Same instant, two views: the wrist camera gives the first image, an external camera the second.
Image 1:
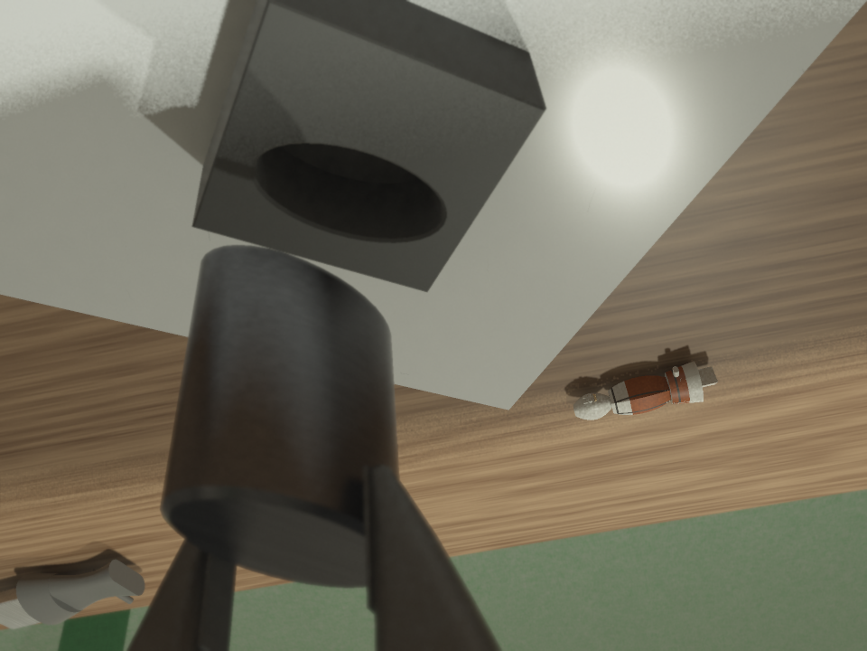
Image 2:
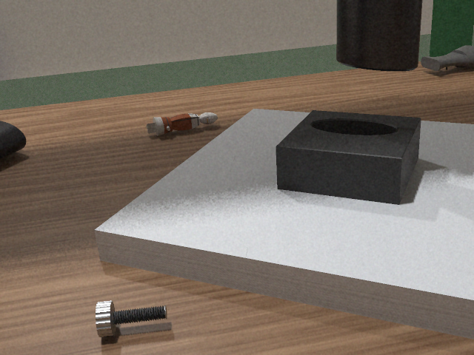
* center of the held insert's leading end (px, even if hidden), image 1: (301,303)
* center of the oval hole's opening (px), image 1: (352,195)
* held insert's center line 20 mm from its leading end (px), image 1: (297,389)
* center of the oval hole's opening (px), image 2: (353,126)
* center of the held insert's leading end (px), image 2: (375,64)
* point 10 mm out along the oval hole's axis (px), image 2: (354,106)
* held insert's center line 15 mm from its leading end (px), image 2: (376,31)
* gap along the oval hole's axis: 28.7 mm
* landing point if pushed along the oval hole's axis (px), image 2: (373,124)
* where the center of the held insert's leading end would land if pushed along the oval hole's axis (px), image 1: (305,203)
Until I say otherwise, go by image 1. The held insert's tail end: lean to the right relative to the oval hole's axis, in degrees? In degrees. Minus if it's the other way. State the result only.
0
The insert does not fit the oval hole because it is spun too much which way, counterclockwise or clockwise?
clockwise
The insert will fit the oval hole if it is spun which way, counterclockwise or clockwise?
counterclockwise
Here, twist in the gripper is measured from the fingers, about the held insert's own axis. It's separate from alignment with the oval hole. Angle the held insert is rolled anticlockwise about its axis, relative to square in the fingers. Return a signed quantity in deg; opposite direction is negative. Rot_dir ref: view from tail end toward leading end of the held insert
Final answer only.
25
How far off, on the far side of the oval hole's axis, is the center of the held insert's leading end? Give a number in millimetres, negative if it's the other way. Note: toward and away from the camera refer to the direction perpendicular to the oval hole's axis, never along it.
2.4
